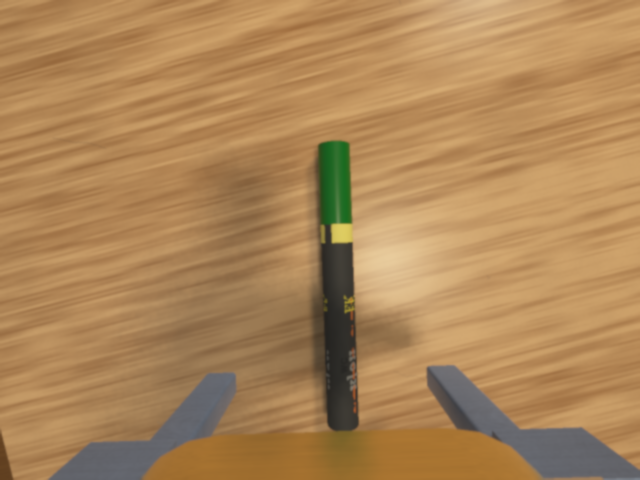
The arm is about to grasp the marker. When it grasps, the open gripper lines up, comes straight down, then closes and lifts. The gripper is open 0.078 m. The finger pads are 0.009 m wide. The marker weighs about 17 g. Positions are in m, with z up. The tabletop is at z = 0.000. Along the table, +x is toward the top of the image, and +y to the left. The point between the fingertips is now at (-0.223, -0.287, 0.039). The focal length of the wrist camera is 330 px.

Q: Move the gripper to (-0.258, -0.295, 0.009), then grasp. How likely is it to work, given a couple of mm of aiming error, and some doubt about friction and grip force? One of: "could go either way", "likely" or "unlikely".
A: could go either way
